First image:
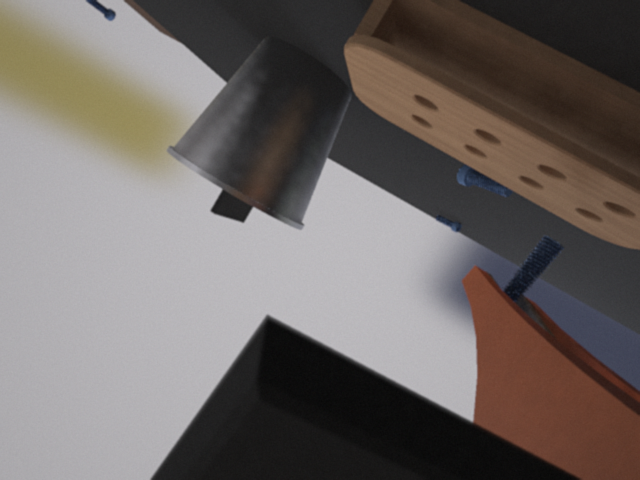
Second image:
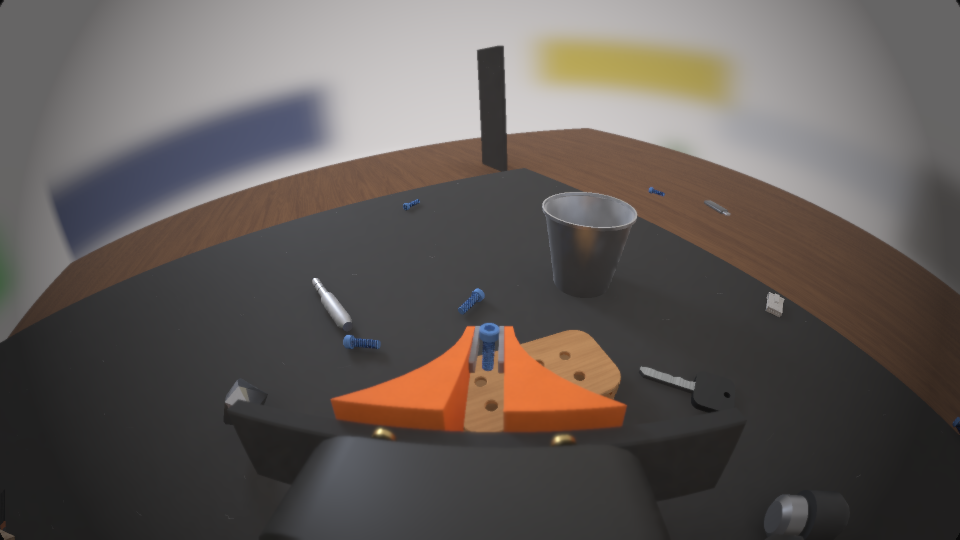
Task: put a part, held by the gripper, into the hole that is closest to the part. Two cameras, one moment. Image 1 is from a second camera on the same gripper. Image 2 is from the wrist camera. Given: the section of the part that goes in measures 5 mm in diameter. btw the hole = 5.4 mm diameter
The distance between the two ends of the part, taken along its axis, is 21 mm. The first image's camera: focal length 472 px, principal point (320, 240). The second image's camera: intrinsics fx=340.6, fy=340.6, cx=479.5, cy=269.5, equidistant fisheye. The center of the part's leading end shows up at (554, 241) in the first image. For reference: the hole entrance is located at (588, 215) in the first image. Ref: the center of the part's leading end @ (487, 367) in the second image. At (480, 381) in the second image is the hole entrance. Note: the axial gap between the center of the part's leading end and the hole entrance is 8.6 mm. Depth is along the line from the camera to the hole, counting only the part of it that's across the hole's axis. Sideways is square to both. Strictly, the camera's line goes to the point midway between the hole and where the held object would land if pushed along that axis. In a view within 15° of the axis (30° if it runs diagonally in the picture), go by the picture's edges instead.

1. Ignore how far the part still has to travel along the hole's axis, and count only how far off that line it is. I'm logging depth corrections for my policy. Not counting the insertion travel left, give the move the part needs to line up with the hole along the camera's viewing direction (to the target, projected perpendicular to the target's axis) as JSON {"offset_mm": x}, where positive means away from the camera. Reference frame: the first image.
{"offset_mm": 1.5}

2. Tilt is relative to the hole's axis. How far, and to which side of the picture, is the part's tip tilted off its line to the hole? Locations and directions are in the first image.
6° to the right

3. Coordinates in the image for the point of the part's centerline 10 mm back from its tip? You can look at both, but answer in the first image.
(524, 278)

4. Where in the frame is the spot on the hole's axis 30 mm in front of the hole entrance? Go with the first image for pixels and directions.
(513, 332)

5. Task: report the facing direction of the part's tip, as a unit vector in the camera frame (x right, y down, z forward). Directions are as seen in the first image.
[0.58, -0.80, -0.14]

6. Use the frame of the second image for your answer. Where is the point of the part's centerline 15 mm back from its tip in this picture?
(489, 339)

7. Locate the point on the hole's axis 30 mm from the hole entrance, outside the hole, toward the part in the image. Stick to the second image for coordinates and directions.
(477, 330)

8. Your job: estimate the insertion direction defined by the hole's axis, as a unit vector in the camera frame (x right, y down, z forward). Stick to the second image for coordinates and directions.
[0.05, 0.85, 0.53]

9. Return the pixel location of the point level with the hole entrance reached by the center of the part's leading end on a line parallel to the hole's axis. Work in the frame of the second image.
(488, 380)

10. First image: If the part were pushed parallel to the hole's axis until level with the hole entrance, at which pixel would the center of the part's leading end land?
(576, 207)

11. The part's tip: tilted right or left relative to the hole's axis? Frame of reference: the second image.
left

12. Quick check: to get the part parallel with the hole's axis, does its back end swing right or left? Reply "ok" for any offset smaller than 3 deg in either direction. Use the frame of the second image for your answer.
left
